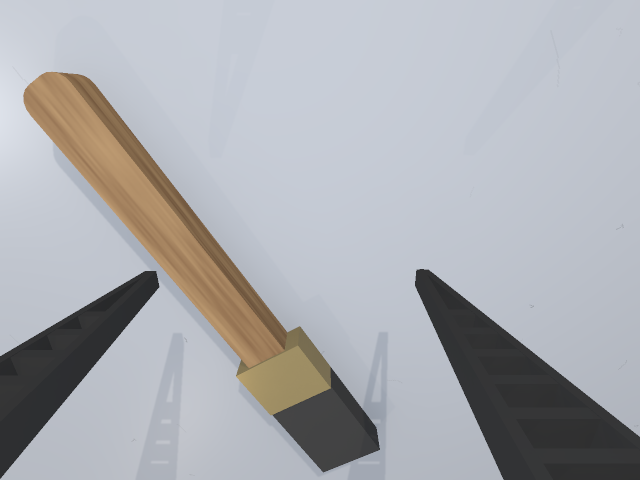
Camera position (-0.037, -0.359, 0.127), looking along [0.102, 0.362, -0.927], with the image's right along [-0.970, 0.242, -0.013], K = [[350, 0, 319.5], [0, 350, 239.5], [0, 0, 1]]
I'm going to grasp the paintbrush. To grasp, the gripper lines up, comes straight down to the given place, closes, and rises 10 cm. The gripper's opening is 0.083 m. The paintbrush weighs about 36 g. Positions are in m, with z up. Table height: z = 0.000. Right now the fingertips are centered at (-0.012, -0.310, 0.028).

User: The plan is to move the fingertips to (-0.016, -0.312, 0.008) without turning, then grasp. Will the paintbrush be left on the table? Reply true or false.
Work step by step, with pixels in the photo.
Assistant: Open fingertips: (189, 246) and (412, 245)
Their height above the table: 0.008 m
Way in: a finger hits the paintbrush at (174, 243).
Answer: true
